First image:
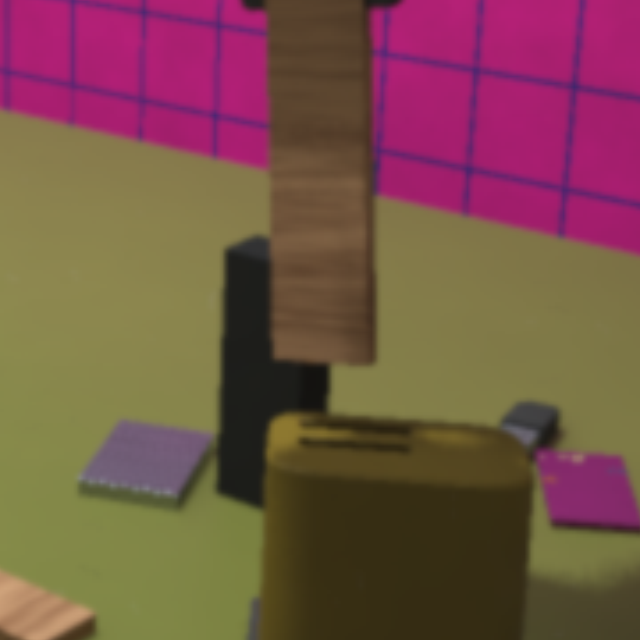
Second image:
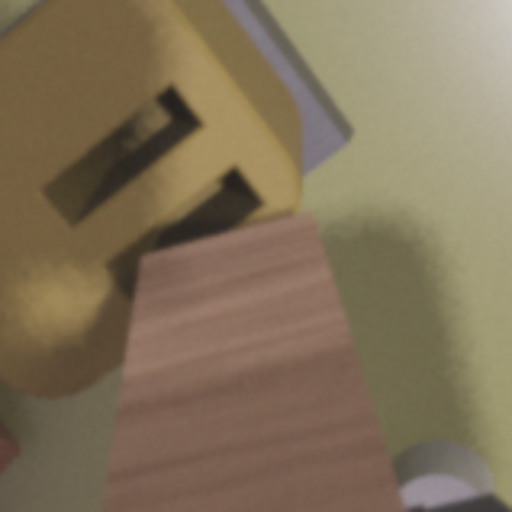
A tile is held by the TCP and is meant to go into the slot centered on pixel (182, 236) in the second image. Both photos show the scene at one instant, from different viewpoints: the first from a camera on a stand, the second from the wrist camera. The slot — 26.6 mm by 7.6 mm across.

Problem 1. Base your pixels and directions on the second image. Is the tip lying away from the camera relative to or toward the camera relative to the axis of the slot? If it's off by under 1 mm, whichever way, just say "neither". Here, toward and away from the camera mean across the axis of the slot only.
Toward
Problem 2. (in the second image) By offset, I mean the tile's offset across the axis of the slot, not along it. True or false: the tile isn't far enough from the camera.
True
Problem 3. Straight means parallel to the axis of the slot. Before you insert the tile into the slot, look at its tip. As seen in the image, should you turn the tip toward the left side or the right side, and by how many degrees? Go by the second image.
The right side, 4 degrees
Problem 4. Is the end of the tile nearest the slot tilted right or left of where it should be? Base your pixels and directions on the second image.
left
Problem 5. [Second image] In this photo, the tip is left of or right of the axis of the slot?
Right
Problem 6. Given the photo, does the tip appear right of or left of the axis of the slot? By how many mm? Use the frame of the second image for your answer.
Right, 8 mm
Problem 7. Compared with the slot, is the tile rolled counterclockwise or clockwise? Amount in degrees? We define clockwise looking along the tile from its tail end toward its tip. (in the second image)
Clockwise, 23°
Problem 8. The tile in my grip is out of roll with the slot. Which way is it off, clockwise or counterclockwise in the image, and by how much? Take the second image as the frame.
Clockwise, by 23°.
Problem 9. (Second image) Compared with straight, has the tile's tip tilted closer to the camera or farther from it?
Farther from the camera.
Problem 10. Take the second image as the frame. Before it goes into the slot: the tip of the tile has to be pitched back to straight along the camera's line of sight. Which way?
Toward the lens
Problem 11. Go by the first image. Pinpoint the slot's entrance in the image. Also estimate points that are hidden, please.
[354, 426]
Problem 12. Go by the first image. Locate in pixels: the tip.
[324, 360]
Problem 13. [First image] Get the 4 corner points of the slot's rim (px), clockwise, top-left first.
[300, 418], [409, 426], [410, 434], [300, 426]
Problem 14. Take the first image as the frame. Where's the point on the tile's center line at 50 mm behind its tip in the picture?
[321, 163]
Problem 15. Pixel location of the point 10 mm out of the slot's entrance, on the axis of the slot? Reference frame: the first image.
[356, 387]
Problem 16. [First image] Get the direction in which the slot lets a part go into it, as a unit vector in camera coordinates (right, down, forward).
[-0.01, 0.98, 0.18]
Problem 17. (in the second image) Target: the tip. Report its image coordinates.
[231, 253]
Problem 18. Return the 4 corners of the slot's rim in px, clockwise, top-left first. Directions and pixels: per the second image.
[102, 267], [234, 166], [264, 205], [133, 303]
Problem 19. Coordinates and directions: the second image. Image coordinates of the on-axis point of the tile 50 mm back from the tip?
[241, 384]
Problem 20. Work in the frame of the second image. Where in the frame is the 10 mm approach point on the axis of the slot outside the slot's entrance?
[176, 255]
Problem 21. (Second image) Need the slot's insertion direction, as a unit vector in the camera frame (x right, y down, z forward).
[0.08, -0.43, 0.90]
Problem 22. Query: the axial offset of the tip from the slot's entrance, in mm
16 mm
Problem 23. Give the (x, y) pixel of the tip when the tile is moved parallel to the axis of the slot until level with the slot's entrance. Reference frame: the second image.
[237, 223]
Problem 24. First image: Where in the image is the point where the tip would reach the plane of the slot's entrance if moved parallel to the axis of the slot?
[321, 420]
